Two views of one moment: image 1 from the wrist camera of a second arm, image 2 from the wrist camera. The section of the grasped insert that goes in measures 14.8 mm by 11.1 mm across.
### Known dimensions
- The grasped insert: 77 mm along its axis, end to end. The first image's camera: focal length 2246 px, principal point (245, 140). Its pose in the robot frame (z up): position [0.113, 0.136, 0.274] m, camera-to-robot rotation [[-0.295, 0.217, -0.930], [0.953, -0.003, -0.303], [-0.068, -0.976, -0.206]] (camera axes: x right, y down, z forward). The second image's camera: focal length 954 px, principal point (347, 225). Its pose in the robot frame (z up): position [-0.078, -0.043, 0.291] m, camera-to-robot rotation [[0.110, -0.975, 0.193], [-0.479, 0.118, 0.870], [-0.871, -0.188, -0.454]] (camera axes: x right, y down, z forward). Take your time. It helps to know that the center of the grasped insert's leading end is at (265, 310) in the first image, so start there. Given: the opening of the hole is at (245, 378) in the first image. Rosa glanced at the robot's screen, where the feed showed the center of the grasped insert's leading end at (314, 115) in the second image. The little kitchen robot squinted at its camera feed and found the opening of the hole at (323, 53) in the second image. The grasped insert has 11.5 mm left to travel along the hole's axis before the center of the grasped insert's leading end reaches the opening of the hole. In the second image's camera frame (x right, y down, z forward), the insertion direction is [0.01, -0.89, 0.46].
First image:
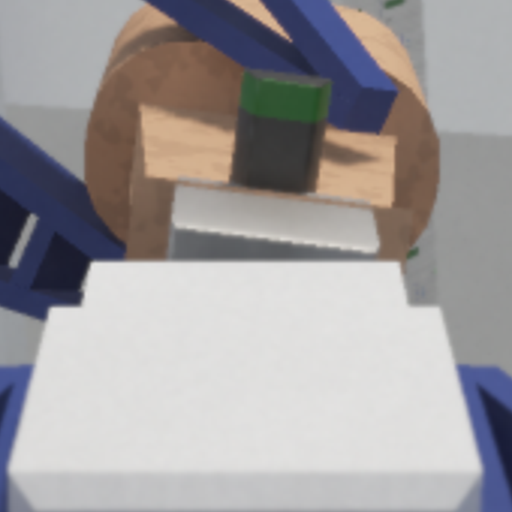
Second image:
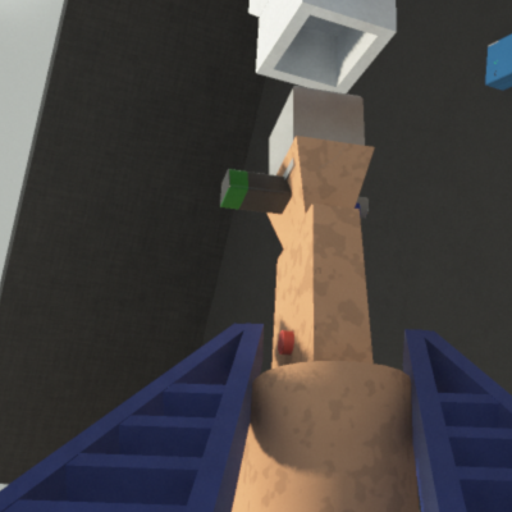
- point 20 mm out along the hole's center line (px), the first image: (245, 282)
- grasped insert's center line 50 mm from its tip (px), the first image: (262, 152)
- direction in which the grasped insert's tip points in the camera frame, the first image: [0.00, 0.22, -0.98]
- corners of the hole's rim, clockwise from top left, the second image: (309, 14), (377, 35), (336, 87), (273, 69)
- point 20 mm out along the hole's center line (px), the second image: (321, 157)
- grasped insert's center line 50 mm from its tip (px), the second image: (318, 427)
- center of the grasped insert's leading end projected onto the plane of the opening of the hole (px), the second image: (316, 56)
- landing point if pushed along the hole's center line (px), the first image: (267, 368)
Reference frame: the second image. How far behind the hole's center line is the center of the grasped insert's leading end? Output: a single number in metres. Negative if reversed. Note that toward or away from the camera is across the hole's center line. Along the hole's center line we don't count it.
0.001
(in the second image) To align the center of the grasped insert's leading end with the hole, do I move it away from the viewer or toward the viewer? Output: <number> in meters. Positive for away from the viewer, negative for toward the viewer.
-0.001
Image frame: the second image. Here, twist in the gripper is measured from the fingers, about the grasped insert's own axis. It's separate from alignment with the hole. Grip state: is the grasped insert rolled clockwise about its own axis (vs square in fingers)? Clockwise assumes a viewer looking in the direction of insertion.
yes
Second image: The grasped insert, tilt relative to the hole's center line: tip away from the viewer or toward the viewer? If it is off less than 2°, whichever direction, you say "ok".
ok
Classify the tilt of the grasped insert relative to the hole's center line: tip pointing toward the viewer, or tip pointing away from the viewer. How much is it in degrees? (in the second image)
toward, 1°
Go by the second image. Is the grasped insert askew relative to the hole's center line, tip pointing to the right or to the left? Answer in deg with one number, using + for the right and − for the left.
-2
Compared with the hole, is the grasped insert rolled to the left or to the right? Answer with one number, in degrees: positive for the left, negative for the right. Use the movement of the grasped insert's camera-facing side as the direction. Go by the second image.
7
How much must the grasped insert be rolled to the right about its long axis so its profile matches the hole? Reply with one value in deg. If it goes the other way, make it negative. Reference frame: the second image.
7
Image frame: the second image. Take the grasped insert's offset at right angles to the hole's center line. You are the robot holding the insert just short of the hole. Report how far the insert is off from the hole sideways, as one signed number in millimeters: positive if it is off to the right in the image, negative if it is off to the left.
-1 mm
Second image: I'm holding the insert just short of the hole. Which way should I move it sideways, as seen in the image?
Right.
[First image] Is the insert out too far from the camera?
No
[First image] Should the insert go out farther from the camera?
Yes
